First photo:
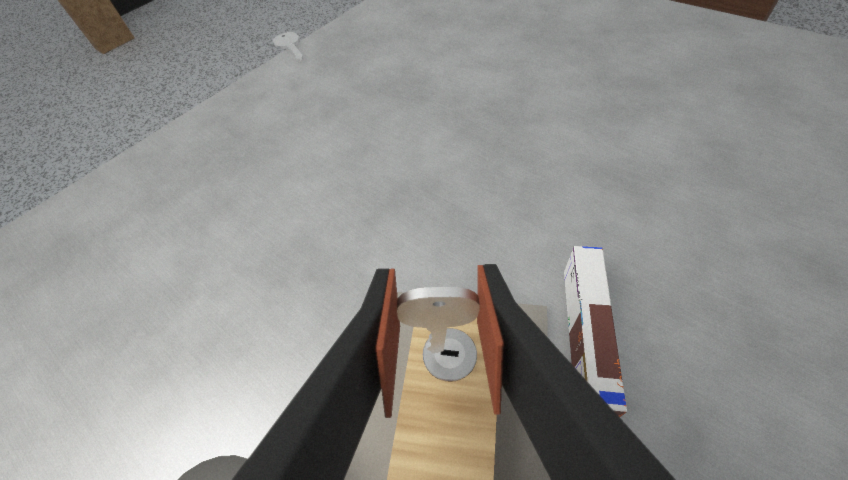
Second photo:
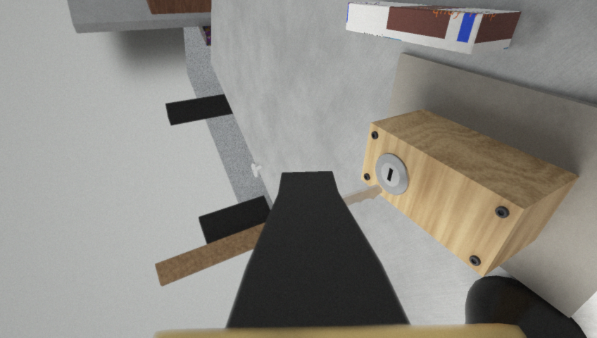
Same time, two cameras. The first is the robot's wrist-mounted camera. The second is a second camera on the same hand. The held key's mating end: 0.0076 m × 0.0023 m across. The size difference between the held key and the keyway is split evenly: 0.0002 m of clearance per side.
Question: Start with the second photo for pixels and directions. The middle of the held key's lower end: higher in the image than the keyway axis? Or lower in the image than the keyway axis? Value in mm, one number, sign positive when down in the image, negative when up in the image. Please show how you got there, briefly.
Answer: Tip at [380, 189], keyway at [390, 174]
Gap along the axis ≈ 7.7 mm
Pushed straight in, it lands at [391, 185]
Its miss has a component of 10.7 px down in the image
Scale that way ≈ 1.81 px/mm
Offset = 10.7 / 1.81 = 5.9 mm
Answer: 5.9
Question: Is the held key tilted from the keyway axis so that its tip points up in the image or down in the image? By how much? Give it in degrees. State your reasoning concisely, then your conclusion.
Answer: Tip at [380, 189]
20 mm back along its center line: [353, 199]
If it were straight, that would be at [352, 201]
The difference has a component of 1.2 px up in the image
At about 1.96 px/mm, that's 1.2 / 1.96 = 0.6 mm
Its rear end leans asin(0.6 / 20) = 2° that way, so its tip points down in the image
Answer: down, 2°
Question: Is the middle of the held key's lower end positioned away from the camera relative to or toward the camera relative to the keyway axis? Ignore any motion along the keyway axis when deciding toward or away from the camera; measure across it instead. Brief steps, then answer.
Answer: The second photo: tip at [380, 189], keyway at [390, 174]
The first photo: tip at [434, 350], keyway at [449, 353]
Let g be the gap along the axis, d the offset away from the second photo's camera, and s the offset downward in the second photo
s ≈ 5.9 mm
In the second photo it looks 7.6 mm out along the axis: 0.75 g + 0.66 d - 0.02 s = 7.6
In the first photo it looks -6.5 mm across the axis (right is positive): -0.59 d - 0.81 s = -6.5
Solving: g = 7.7 mm, d = 2.9 mm
Answer: away
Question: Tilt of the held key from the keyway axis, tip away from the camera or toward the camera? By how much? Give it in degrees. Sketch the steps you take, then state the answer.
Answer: If it were straight, the held key would be seen about 52° from end-on
It's seen about 46° from end-on
Its rear end leans 52 - 46 = 6° toward the camera, so its tip points away from the camera
Answer: away, 6°
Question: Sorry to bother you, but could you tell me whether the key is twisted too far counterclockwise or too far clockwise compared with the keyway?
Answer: Counterclockwise
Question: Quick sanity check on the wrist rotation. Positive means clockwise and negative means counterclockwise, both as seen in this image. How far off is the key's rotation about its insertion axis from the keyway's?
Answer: -10°
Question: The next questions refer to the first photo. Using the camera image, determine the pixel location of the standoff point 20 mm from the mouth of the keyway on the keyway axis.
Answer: [448, 335]
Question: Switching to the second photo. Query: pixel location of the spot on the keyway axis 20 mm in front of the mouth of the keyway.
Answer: [362, 185]
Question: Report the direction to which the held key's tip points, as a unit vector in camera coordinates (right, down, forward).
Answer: [0.84, -0.21, 0.51]
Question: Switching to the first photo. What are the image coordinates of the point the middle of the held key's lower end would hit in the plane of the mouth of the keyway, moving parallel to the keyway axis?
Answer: [435, 356]
